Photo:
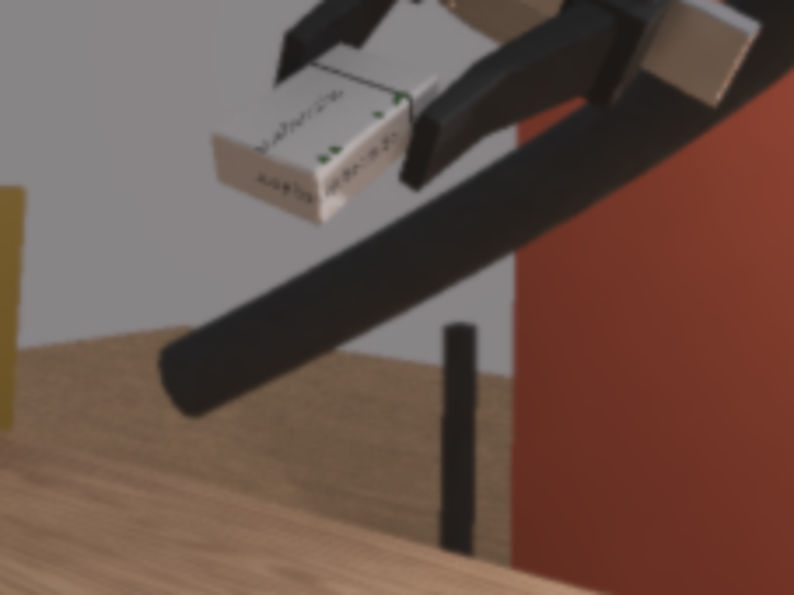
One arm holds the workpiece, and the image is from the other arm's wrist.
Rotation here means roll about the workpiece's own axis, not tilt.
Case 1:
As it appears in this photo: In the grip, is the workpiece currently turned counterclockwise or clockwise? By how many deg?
18 degrees counterclockwise
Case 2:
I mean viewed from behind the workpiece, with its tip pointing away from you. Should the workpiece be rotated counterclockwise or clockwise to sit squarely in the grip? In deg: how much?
18 degrees counterclockwise
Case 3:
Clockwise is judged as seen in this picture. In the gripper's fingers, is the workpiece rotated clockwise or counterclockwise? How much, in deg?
18 degrees counterclockwise
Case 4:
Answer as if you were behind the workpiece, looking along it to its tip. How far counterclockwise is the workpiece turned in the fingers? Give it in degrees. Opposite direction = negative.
-18
